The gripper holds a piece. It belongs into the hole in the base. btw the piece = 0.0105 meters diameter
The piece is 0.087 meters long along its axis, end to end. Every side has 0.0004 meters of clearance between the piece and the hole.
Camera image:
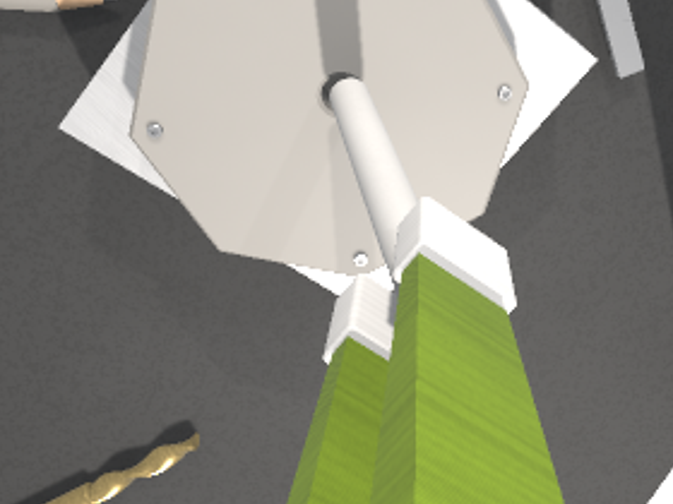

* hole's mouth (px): (341, 95)
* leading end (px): (349, 96)
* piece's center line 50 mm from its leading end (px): (393, 206)
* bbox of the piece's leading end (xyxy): [329, 78, 368, 113]
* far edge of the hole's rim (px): (340, 114)
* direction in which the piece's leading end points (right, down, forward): [-0.30, -0.47, 0.83]
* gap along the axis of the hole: 7 mm
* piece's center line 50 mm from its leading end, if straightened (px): (345, 180)
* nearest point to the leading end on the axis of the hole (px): (341, 104)
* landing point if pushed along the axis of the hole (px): (349, 87)
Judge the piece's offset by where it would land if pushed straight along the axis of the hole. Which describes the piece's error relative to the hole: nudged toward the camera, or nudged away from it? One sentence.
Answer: It's nudged toward the camera.
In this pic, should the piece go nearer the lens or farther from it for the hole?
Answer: Farther
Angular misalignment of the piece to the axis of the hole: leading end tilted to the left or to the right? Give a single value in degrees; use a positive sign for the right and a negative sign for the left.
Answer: -11.6
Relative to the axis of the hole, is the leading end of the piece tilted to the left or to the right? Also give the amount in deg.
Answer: left, 11.6°
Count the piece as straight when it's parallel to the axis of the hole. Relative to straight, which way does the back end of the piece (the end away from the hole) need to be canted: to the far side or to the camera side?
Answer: Camera side
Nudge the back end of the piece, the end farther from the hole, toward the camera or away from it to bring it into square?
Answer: Toward the camera
